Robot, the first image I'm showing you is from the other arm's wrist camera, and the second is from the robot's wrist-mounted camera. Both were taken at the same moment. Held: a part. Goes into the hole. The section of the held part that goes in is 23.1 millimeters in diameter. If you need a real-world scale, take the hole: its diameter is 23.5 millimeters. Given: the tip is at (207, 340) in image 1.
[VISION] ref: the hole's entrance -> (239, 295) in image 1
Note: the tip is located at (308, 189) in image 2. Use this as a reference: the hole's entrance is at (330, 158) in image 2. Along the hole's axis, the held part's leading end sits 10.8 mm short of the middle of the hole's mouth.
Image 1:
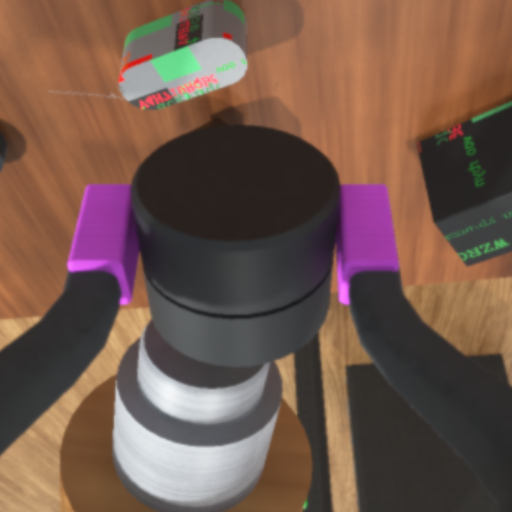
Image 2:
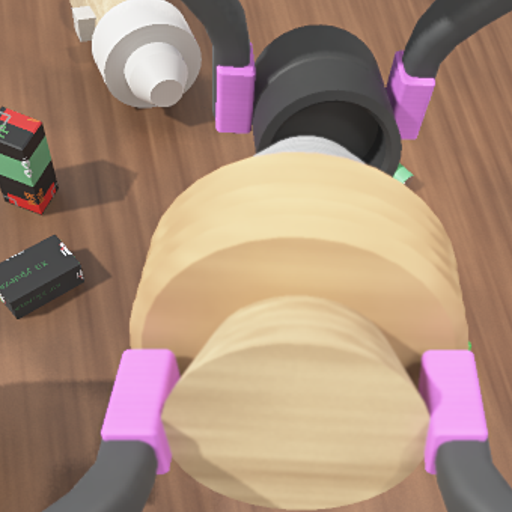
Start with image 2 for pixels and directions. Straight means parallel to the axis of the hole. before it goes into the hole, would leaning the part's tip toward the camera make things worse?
no
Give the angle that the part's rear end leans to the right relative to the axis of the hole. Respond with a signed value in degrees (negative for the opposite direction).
-7
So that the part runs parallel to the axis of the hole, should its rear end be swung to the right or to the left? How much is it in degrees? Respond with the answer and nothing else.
7° right
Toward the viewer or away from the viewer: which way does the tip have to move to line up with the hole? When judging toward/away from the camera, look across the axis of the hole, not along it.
Away
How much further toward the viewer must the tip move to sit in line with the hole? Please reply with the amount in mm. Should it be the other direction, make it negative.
-2
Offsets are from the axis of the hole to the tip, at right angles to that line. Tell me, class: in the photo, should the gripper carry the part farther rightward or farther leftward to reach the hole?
It should carry it farther rightward.
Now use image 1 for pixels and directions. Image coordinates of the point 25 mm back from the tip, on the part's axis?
(192, 432)
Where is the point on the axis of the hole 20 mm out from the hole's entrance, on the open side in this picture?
(242, 371)
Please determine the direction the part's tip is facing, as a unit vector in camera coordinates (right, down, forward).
[0.17, -0.79, -0.58]
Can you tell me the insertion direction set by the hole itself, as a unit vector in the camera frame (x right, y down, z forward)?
[0.01, -0.74, -0.67]
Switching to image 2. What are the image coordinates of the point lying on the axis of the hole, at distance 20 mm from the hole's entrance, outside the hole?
(345, 225)
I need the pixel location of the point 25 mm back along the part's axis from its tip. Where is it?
(304, 272)
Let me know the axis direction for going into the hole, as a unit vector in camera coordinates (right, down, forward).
[-0.16, -0.83, 0.54]
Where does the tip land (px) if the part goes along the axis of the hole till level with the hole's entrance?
(301, 154)
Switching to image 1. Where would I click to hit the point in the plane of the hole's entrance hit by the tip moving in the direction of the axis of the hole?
(203, 298)
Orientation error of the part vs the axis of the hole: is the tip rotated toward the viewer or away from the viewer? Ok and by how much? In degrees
5° away
